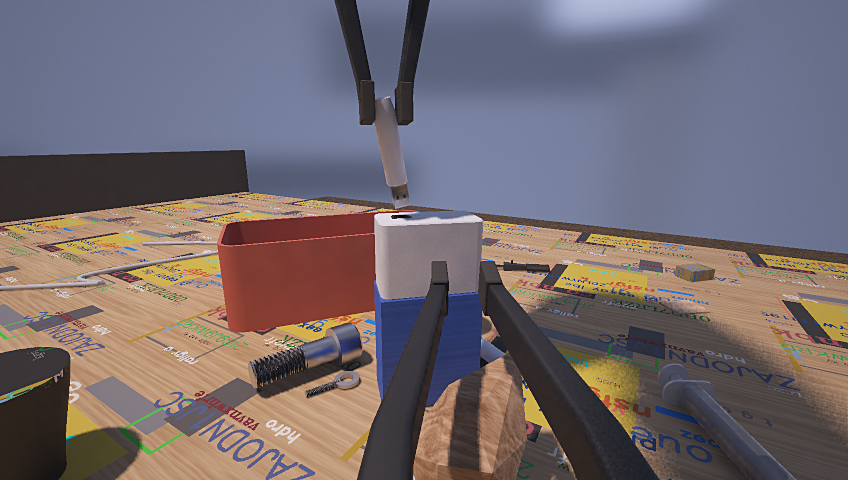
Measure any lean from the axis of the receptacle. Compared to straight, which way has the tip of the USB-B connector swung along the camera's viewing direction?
Away from the camera
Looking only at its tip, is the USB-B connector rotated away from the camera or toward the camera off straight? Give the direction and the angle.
Away from the camera, 11°
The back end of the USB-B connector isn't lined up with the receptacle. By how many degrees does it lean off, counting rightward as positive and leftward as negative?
-10°
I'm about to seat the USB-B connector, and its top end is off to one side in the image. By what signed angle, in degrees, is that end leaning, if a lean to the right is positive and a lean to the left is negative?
-10°
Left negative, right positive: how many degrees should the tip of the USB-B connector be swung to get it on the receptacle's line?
-10°
